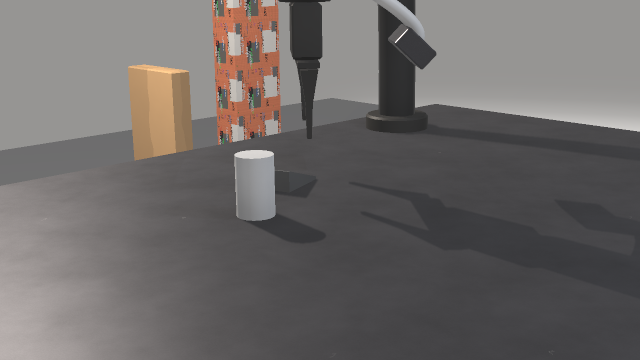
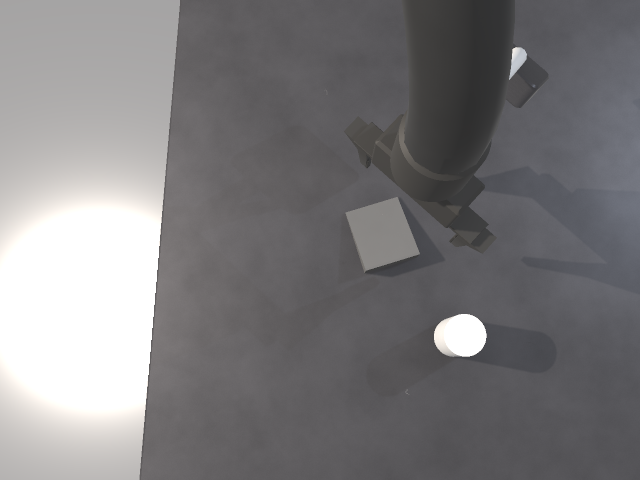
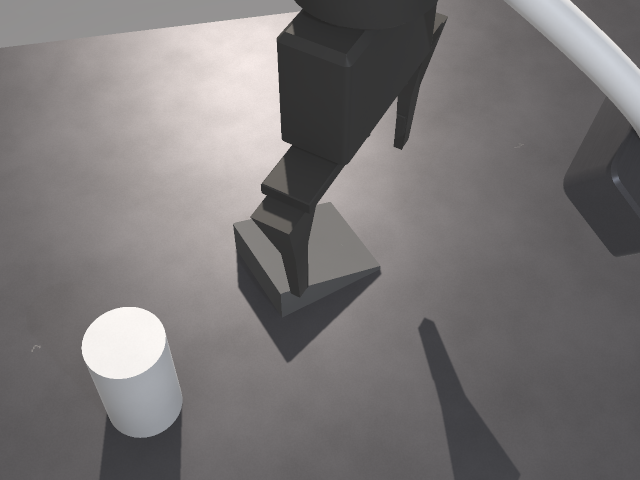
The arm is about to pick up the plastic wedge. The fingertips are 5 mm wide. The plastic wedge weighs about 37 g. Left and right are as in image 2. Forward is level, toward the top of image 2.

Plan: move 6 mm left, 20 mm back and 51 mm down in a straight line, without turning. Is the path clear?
Yes
